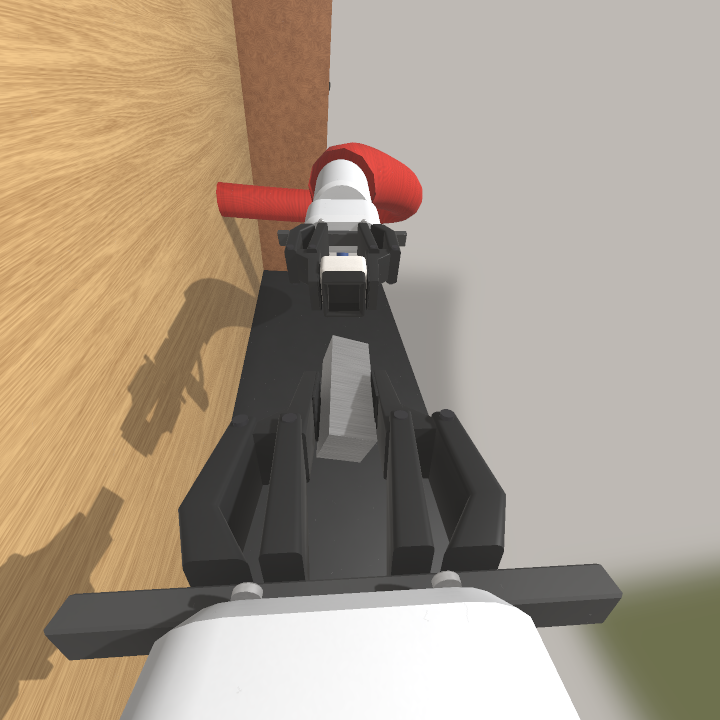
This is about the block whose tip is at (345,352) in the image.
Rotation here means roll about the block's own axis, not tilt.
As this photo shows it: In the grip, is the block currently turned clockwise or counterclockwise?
Clockwise
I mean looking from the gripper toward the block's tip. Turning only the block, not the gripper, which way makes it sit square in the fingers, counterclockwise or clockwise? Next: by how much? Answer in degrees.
Counterclockwise, 19°
